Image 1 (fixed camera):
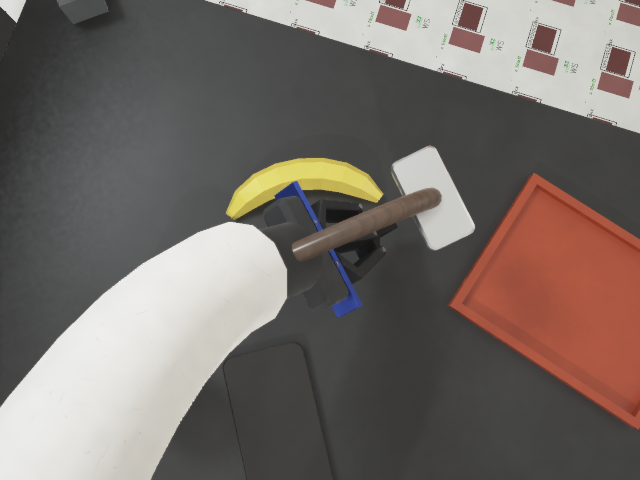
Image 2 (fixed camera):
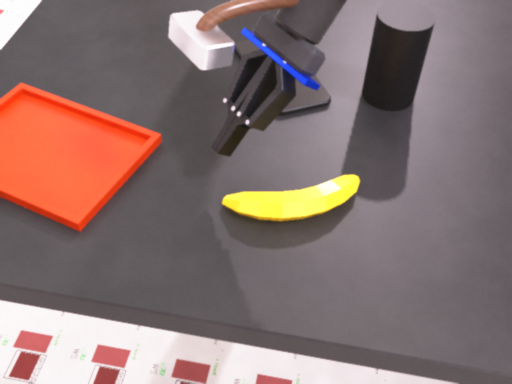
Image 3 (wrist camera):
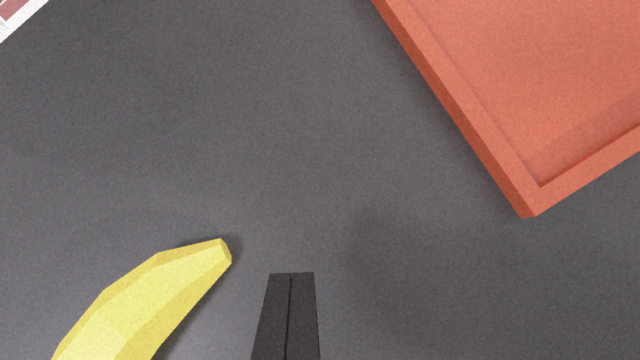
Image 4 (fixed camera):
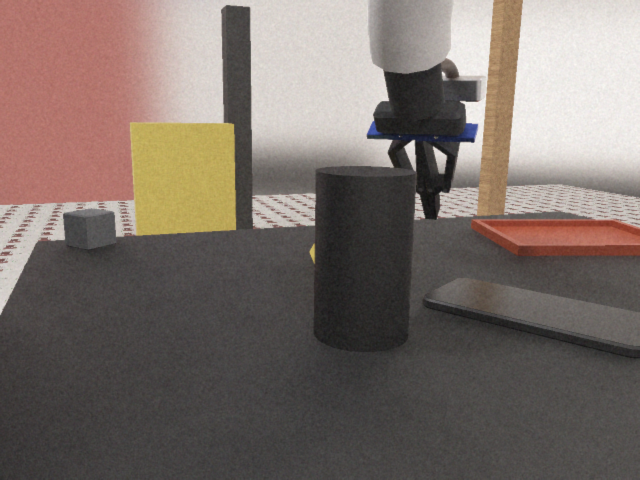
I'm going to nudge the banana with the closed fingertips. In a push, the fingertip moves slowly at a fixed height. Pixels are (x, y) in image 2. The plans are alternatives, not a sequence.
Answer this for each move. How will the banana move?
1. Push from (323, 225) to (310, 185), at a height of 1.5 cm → It slides, and turns counterclockwise by about 35° (seen from above).
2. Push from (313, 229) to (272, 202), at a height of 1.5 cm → It slides, and turns clockwise by about 15° (seen from above).
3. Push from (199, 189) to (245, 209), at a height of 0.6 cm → It slides, and turns counterclockwise by about 15° (seen from above).
